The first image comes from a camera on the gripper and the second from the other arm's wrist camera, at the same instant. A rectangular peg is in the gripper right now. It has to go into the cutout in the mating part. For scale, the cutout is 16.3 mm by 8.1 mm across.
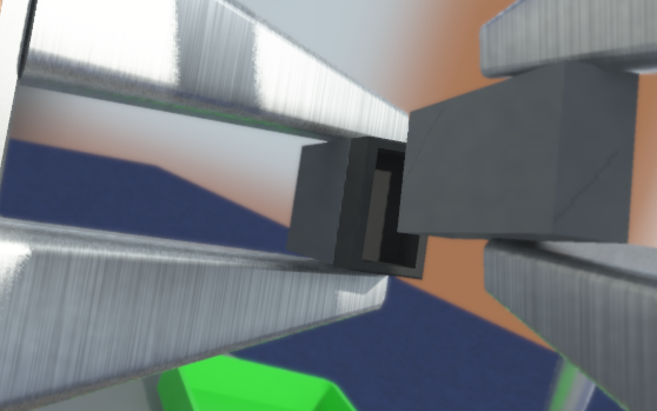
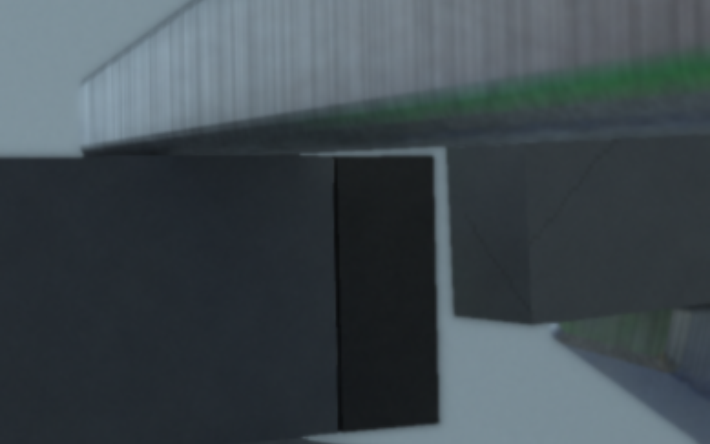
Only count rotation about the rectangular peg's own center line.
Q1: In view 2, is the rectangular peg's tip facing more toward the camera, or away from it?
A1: toward
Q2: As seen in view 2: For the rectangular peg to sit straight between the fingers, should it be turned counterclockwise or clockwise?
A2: clockwise
